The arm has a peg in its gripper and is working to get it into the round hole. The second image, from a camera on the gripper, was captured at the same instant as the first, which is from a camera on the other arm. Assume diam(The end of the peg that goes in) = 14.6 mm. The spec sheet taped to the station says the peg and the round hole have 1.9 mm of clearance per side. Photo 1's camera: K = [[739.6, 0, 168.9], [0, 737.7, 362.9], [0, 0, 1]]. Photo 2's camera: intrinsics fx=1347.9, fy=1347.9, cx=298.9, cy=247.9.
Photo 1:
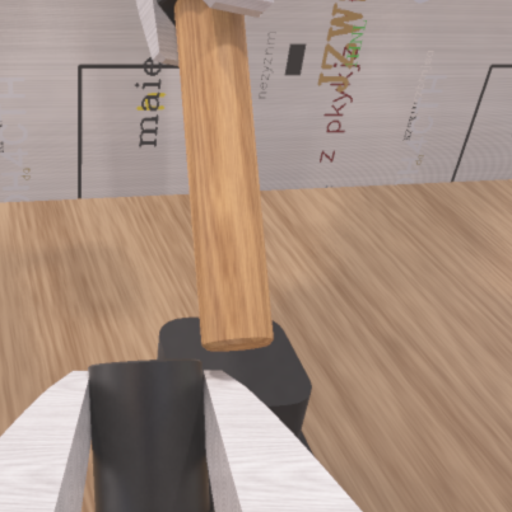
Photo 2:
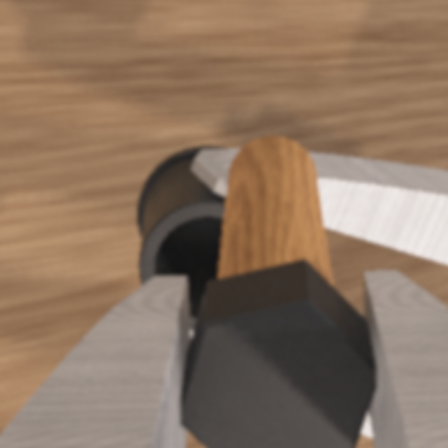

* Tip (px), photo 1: [237, 347]
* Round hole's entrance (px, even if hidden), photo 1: [144, 363]
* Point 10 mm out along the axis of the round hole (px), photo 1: [142, 315]
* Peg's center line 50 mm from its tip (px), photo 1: [217, 111]
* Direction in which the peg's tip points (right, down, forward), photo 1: [0.08, 0.99, -0.09]
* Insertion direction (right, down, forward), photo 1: [0.05, 1.00, -0.05]
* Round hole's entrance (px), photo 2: [208, 268]
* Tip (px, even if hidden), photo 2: [272, 177]
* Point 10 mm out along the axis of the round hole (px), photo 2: [209, 288]
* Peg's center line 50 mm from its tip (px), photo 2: [275, 278]
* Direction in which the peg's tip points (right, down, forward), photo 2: [-0.03, -0.31, 0.95]
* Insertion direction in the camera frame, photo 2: [-0.08, -0.31, 0.95]
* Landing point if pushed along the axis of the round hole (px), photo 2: [271, 174]
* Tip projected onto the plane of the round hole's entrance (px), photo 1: [238, 357]
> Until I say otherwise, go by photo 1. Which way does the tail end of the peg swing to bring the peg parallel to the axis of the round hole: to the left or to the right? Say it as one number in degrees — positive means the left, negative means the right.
-1
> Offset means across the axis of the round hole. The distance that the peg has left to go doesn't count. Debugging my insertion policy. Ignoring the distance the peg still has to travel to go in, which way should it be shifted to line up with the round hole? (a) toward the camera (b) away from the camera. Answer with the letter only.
b
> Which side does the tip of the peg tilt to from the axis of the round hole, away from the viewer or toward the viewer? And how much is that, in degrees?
Toward, 3°
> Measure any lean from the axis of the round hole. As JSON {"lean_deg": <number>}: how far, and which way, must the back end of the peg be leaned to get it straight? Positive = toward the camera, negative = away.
{"lean_deg": 3}
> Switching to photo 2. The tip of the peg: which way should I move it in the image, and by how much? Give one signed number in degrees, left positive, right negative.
3°
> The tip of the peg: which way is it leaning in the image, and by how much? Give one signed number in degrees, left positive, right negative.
-3°
